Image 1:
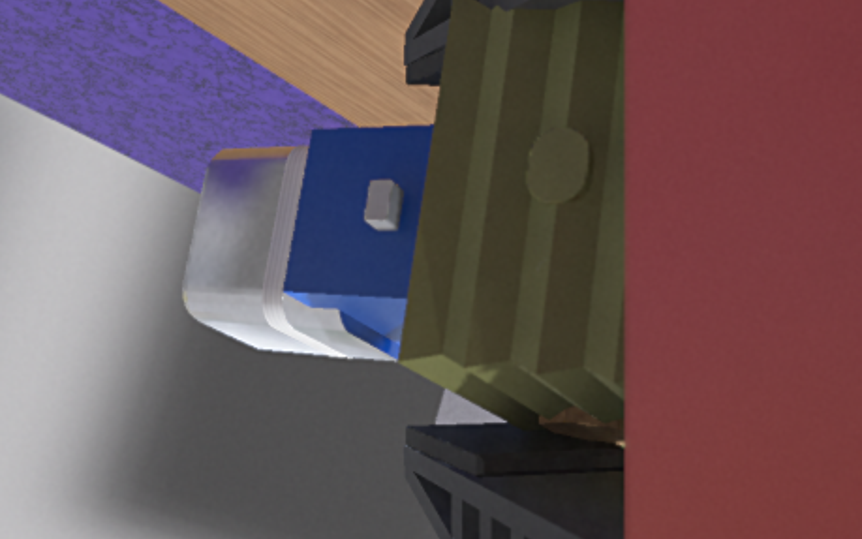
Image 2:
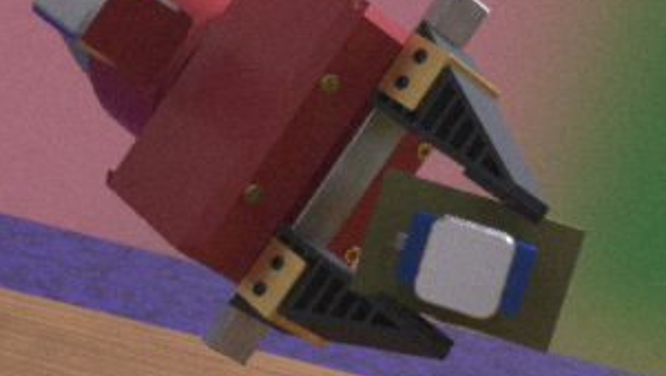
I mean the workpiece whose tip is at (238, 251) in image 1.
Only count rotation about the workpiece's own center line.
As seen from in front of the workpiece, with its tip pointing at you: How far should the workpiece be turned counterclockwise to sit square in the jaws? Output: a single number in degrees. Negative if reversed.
-17
